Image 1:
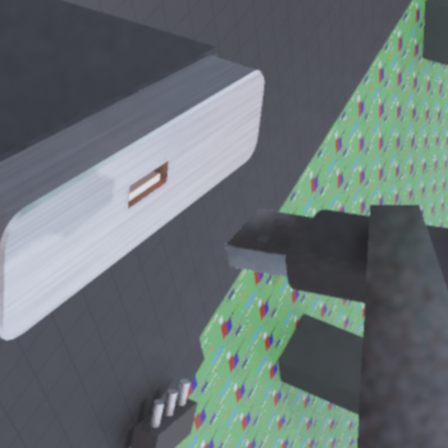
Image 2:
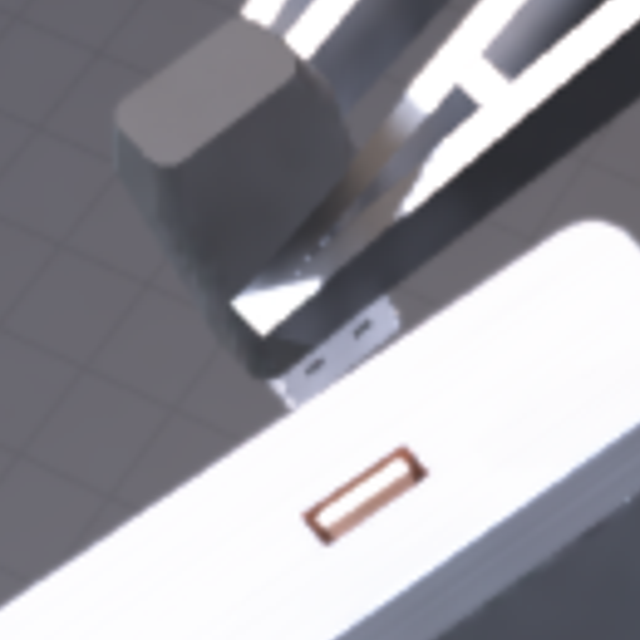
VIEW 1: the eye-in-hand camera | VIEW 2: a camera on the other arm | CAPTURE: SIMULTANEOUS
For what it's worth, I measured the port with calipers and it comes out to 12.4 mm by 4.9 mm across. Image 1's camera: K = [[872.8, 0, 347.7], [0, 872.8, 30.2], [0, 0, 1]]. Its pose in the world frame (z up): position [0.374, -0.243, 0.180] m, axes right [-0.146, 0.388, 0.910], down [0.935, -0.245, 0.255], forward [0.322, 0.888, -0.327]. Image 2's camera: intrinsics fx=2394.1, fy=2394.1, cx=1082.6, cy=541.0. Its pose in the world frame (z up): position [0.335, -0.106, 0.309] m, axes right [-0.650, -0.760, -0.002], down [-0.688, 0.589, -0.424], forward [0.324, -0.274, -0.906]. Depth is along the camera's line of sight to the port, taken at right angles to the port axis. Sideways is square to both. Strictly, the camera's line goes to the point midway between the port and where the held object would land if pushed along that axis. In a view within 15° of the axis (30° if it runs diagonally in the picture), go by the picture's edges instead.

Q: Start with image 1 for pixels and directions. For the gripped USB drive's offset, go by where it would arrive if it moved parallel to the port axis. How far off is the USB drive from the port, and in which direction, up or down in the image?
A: 2.7 mm down

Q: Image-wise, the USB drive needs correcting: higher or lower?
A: Higher

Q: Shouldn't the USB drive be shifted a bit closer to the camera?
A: No

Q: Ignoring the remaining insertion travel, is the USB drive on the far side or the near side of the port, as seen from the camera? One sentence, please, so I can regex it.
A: It is on the near side.

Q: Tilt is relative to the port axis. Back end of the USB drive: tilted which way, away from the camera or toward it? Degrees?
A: Toward the camera, 7°

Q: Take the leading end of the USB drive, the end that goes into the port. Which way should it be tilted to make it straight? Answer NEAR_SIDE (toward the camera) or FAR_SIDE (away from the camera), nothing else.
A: NEAR_SIDE

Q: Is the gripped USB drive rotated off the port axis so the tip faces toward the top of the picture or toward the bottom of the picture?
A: down

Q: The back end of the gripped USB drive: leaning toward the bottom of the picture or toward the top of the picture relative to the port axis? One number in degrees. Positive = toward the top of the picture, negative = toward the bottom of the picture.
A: +10
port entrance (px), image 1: (148, 184)
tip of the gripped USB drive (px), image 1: (243, 236)
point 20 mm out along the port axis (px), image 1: (241, 218)
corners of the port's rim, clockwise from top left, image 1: (129, 185), (168, 159), (166, 182), (127, 209)
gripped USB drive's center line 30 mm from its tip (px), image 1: (406, 264)
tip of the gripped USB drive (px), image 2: (332, 352)
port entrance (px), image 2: (365, 495)
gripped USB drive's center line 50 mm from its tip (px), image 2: (211, 99)
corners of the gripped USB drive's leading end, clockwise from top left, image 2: (262, 377), (368, 292), (401, 327), (296, 412)
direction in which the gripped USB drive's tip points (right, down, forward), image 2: [-0.13, 0.28, 0.95]
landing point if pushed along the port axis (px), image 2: (399, 467)
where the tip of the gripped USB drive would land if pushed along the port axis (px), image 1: (135, 195)
